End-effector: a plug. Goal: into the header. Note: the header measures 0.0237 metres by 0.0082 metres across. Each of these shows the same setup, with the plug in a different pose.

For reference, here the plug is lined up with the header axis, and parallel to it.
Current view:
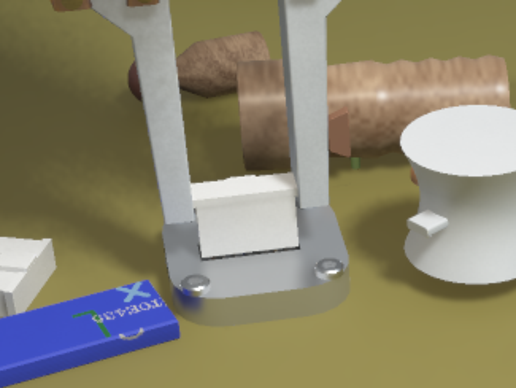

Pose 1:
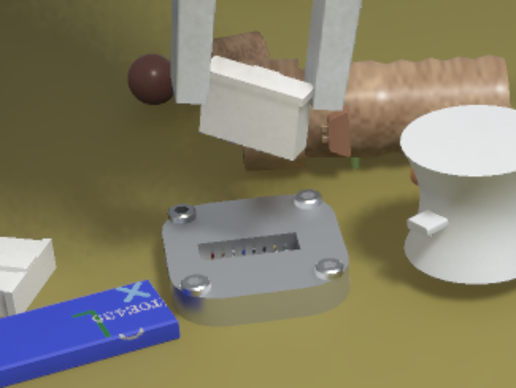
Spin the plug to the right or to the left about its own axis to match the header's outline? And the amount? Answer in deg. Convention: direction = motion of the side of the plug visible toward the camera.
right, 31 deg

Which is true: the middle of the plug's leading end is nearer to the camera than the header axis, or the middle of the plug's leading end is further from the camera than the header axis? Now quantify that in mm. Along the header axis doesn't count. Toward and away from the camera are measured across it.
nearer, 4.4 mm

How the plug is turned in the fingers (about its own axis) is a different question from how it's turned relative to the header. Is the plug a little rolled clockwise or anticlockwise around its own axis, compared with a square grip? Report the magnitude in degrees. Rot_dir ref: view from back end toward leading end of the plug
clockwise, 31 deg

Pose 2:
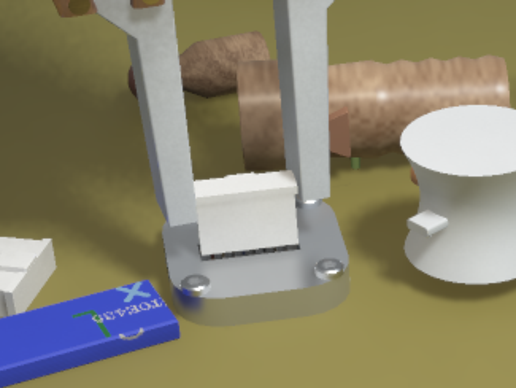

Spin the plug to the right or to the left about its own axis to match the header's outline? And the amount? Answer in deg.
0 deg

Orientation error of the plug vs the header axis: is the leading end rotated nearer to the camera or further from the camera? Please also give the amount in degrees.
0 deg

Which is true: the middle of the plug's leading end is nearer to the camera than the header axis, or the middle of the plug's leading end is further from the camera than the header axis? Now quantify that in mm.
further, 0.3 mm

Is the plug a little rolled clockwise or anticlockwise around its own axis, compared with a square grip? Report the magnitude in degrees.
clockwise, 8 deg
